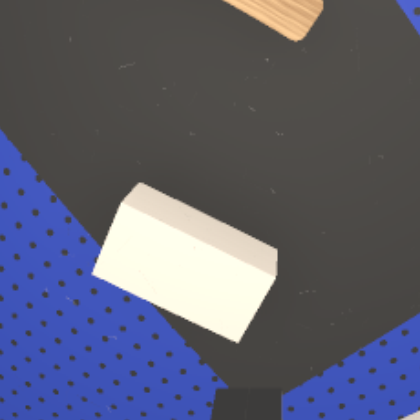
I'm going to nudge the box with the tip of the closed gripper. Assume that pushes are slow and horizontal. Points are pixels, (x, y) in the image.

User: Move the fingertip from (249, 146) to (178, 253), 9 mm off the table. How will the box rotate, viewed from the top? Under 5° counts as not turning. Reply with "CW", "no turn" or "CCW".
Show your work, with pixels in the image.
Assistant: In the image, it goes mostly down.
The center of mass is at (187, 261). Projected to the push's height, it's at (190, 254).
The push's line passes left of the center of mass.
Pushing down, left of the center of mass, turns it counterclockwise.
Answer: CCW
